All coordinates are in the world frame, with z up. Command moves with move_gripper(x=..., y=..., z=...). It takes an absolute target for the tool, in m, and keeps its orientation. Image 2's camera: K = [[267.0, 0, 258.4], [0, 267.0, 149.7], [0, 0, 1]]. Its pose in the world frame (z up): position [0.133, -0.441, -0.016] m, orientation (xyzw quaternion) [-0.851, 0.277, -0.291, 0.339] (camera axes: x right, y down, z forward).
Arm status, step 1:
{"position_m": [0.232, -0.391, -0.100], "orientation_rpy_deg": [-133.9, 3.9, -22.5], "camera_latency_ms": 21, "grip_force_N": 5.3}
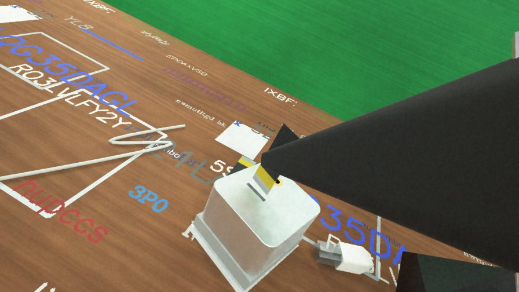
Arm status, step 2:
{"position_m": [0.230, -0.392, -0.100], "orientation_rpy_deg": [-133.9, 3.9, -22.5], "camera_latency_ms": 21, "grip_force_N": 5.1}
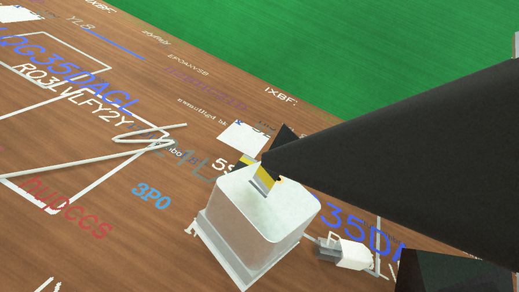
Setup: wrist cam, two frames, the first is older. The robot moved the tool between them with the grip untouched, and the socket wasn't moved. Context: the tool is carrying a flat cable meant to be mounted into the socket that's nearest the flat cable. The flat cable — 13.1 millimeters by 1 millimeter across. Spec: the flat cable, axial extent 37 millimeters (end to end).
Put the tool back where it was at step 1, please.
move_gripper(x=0.232, y=-0.391, z=-0.100)
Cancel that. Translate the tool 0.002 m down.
move_gripper(x=0.230, y=-0.392, z=-0.102)
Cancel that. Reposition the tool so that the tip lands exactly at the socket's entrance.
move_gripper(x=0.231, y=-0.391, z=-0.104)
